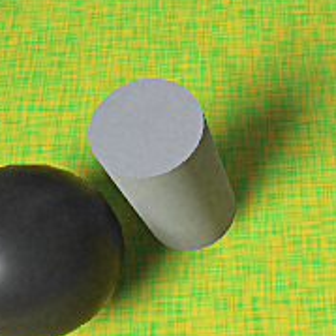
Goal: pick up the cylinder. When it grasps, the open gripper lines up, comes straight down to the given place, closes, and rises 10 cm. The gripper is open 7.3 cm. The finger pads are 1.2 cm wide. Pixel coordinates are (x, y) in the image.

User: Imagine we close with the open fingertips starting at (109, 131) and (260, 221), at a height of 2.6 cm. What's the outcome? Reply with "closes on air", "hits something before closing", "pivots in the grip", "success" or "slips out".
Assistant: success
